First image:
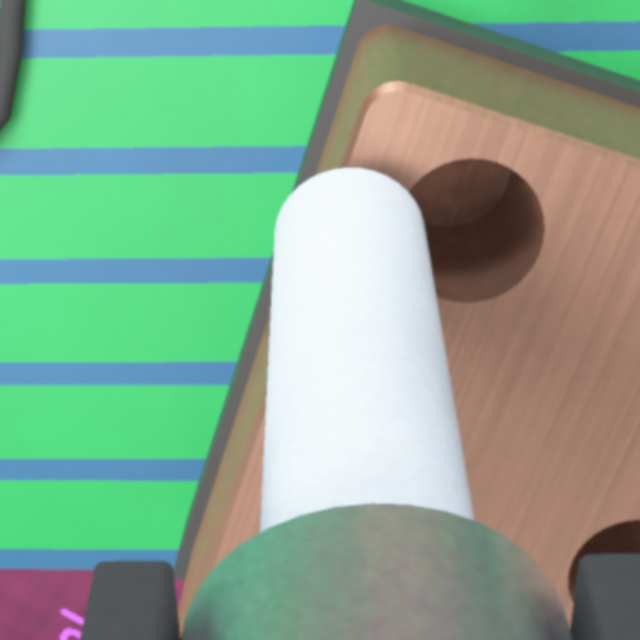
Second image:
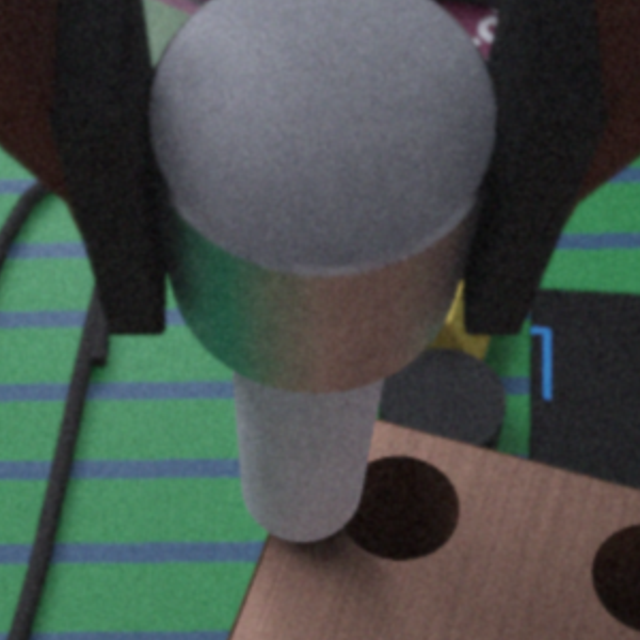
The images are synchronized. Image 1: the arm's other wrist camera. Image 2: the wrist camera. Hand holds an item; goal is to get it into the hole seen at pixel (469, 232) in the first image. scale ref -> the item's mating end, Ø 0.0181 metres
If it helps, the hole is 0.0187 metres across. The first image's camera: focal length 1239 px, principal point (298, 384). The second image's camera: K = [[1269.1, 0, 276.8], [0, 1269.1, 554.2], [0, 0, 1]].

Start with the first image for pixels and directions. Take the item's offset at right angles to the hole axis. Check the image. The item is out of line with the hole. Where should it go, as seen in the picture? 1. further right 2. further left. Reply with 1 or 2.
1
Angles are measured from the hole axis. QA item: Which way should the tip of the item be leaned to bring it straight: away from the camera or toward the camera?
The tip should be leaned 11° away from the camera.
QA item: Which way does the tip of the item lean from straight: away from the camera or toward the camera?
The tip leans 11° toward the camera.
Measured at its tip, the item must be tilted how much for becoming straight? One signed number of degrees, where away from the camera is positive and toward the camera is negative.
+11°
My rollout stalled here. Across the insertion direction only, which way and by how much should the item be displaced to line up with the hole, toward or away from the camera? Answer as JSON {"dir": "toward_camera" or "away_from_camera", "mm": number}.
{"dir": "away_from_camera", "mm": 4}
